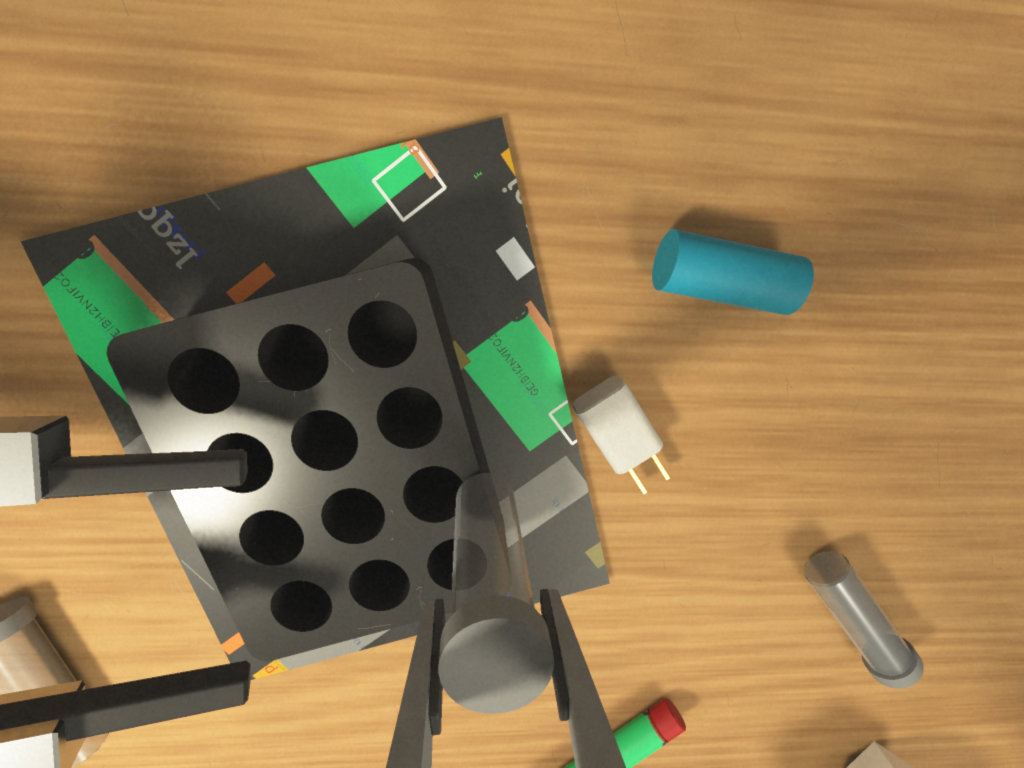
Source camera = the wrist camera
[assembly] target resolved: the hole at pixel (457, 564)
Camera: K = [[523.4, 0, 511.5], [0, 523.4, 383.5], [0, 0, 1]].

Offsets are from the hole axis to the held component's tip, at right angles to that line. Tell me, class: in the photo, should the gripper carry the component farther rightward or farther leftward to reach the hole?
It should carry it farther leftward.
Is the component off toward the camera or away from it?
toward
